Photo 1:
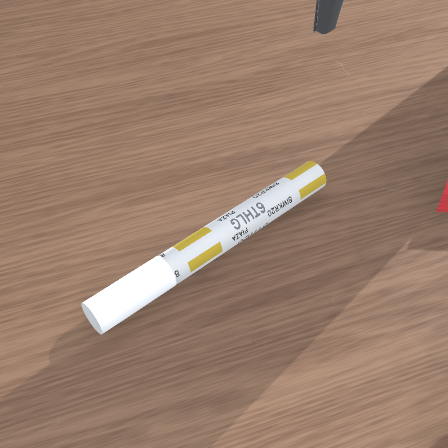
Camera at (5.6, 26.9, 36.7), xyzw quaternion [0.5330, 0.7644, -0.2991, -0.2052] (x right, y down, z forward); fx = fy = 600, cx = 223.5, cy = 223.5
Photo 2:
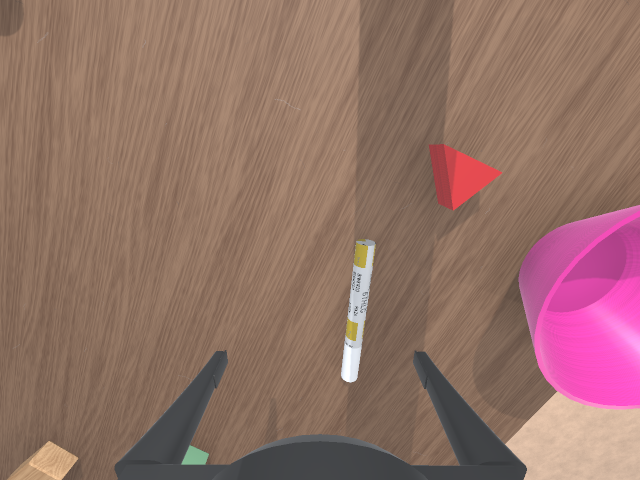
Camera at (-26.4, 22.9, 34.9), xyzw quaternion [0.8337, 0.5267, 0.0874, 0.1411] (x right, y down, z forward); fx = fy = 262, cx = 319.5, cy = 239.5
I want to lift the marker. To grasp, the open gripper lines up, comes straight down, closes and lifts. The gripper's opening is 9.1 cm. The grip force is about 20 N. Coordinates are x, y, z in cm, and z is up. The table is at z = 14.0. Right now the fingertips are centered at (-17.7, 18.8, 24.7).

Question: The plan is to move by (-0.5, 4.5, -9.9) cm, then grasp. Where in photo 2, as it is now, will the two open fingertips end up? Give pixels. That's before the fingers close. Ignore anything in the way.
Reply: (311, 242) and (423, 242)

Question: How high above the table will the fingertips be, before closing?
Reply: 0.8 cm

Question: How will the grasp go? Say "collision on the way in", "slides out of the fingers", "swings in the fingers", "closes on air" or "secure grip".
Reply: secure grip
